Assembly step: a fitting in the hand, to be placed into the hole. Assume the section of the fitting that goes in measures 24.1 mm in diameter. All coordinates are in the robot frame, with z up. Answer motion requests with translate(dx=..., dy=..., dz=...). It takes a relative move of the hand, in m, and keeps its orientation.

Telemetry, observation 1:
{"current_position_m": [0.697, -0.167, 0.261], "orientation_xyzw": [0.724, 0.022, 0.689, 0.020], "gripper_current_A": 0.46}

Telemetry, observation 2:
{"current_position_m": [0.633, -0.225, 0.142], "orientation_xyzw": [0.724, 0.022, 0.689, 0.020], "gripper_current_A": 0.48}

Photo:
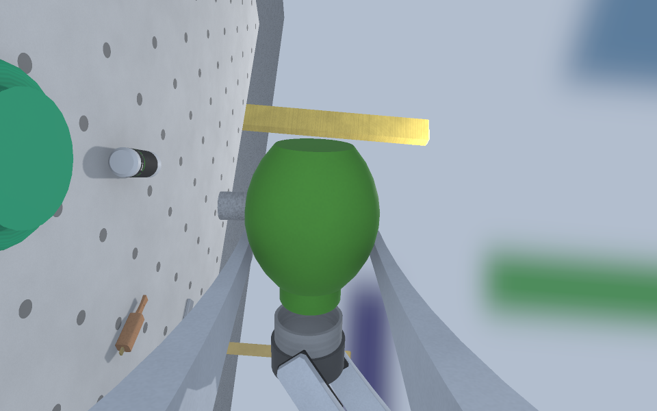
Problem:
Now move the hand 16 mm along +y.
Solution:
translate(dx=0.000, dy=0.016, dz=0.000)
